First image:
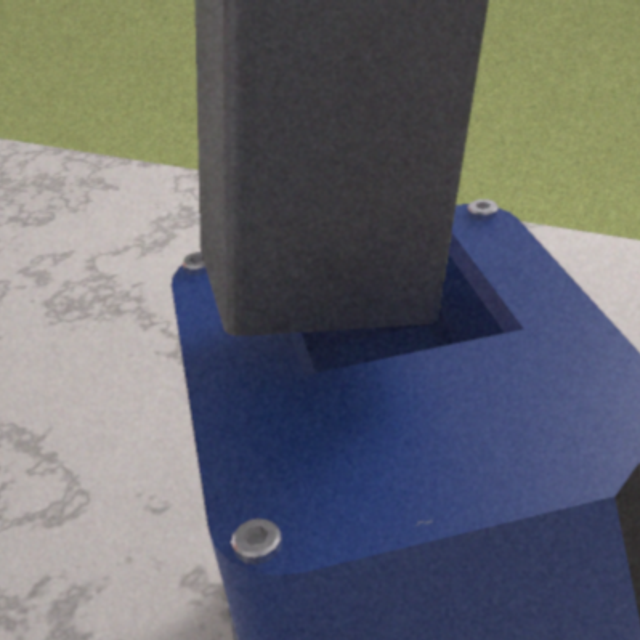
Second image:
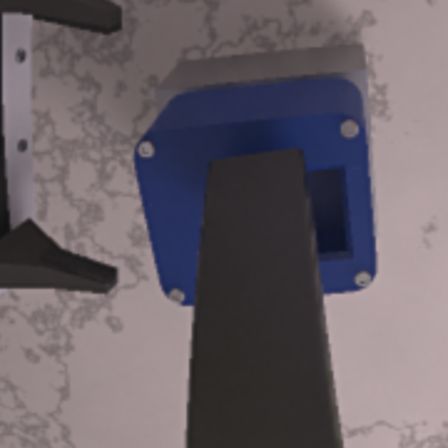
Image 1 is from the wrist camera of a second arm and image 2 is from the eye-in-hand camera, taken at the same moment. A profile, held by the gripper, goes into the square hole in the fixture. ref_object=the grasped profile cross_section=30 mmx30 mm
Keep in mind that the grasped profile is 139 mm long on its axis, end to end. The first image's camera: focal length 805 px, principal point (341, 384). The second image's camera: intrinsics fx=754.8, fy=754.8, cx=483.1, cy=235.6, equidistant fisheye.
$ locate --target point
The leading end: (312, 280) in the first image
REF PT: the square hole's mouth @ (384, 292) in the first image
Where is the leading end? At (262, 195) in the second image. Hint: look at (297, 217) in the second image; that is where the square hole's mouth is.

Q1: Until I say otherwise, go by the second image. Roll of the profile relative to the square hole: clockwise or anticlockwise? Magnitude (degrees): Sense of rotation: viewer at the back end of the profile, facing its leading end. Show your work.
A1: Across its leading end, its midline runs from (216, 202) to (309, 188)
Matched to the square hole, that would run from (215, 201) to (309, 189)
So it's rolled about 1° anticlockwise
=> 1 deg anticlockwise

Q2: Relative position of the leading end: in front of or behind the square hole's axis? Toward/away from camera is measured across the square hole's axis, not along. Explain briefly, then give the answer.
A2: The second image: leading end at (262, 195), square hole at (297, 217)
The first image: leading end at (312, 280), square hole at (384, 292)
Let g be the gap along the axis, d the offset away from the second image's camera, and s the offset to the right in the second image
s ≈ -12.6 mm
In the second image it looks -5.5 mm out along the axis: 0.42 g + 0.91 d + 0.05 s = -5.5
In the first image it looks 2.4 mm out along the axis: 0.84 g - 0.01 d + 0.55 s = 2.4
Solving: g = 11.0 mm, d = -10.4 mm
=> In front

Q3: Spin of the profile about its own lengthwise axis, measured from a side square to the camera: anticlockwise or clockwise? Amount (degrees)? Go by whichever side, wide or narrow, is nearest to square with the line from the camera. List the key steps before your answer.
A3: Across its leading end, its midline runs from (216, 202) to (309, 188)
Square to the camera, that would run from (215, 195) to (309, 195)
So it's rolled about 9° anticlockwise
=> 9 deg anticlockwise

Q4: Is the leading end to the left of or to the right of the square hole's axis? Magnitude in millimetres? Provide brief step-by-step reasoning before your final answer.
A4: Leading end at (262, 195), square hole at (297, 217)
Gap along the axis ≈ 10.9 mm
Pushed straight in, it lands at (265, 182)
Its miss has a component of 37.6 px to the left
Scale that way ≈ 3.0 px/mm
Offset = 37.6 / 3.0 = 12.5 mm
=> 12.5 mm left

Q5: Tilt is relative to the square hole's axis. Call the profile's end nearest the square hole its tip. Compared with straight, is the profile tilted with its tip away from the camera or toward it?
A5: It's tilted with its tip toward the camera.

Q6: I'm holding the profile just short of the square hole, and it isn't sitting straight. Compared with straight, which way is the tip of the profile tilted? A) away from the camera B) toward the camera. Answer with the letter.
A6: B

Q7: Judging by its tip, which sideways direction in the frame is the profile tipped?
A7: Left

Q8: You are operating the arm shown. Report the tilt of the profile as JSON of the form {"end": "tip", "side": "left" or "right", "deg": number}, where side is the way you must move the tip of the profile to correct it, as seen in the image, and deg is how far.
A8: {"end": "tip", "side": "right", "deg": 7}
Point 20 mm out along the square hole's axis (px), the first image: (379, 181)
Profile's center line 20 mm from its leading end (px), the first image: (320, 146)
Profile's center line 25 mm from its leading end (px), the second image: (262, 241)
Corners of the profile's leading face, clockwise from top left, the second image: (206, 161), (303, 146), (315, 227), (225, 240)
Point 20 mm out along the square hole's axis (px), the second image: (294, 243)
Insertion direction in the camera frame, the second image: [-0.18, -0.44, 0.88]
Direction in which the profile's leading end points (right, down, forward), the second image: [-0.24, -0.57, 0.78]
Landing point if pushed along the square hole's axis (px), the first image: (319, 339)
